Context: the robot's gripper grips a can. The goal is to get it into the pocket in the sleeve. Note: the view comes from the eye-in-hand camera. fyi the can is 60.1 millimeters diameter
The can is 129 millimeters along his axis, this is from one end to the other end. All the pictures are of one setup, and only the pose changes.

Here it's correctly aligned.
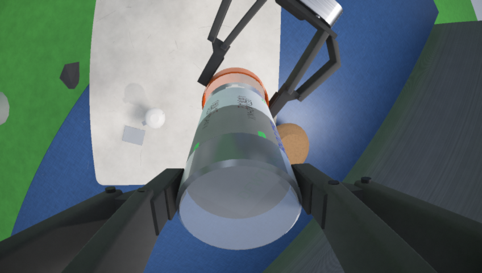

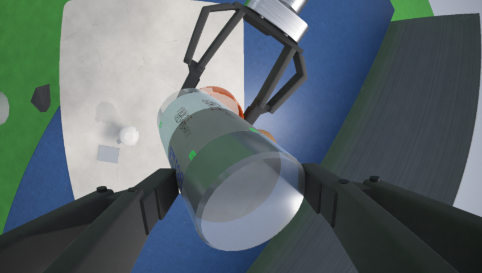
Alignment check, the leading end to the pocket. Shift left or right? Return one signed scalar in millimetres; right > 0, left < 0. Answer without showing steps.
23.6
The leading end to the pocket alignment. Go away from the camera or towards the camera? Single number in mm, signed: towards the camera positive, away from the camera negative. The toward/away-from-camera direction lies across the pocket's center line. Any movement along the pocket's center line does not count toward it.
-21.8

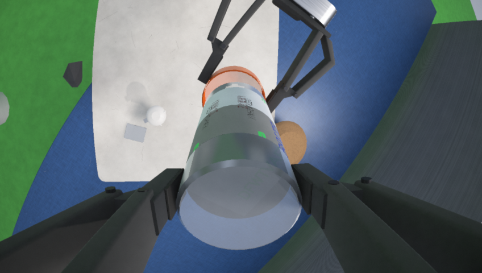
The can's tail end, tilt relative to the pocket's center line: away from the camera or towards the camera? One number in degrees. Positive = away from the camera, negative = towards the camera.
0
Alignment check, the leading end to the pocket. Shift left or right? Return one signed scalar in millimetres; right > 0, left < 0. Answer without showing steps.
-1.6
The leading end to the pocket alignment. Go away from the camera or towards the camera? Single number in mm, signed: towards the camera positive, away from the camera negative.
-0.8

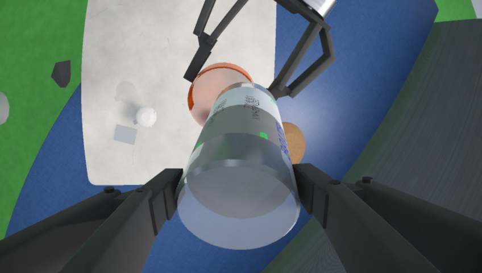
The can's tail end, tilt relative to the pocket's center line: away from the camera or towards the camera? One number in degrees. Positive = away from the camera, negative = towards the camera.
0
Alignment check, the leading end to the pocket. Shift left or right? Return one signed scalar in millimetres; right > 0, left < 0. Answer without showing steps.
-21.8
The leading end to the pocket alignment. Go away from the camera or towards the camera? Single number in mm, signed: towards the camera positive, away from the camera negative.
6.8
